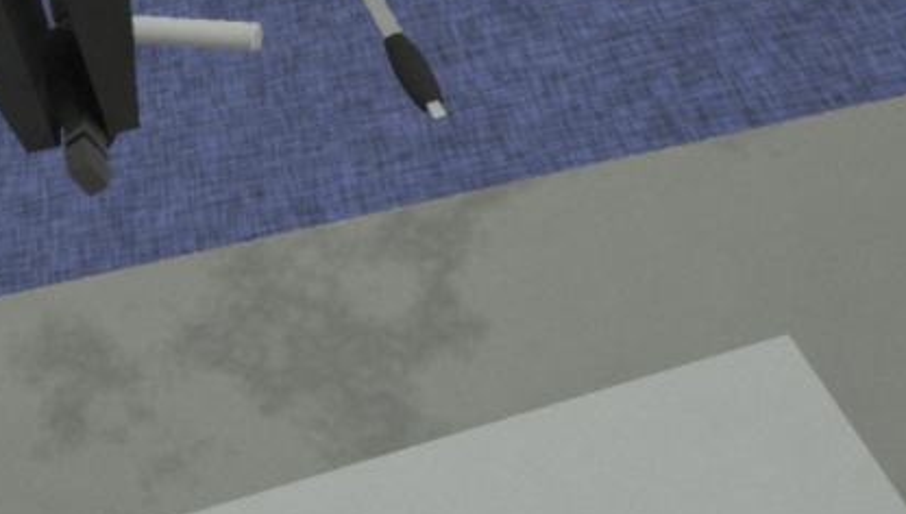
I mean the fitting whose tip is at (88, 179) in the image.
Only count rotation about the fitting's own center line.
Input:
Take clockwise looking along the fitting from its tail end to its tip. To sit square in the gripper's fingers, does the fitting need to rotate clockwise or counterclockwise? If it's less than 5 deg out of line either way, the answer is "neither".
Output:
Counterclockwise
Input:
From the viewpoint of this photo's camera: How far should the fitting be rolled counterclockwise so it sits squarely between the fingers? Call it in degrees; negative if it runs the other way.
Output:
-22
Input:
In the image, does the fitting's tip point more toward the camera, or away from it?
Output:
Toward
